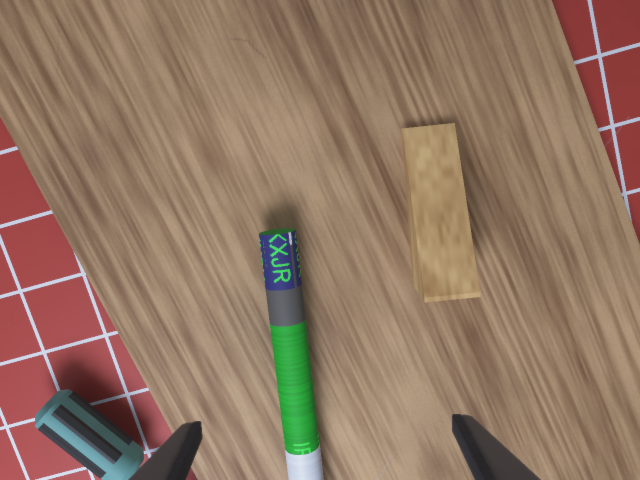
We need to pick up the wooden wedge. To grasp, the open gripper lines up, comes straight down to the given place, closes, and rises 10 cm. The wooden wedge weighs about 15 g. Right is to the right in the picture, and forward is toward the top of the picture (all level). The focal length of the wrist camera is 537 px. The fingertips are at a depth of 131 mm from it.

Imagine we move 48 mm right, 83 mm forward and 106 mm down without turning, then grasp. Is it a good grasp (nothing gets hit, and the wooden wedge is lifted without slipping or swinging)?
No.

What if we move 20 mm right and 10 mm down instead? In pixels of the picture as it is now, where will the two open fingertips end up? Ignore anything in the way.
(286, 409) and (517, 402)

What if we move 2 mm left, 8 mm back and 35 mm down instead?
(222, 393) and (417, 388)

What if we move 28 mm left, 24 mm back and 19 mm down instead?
(120, 470) and (332, 464)
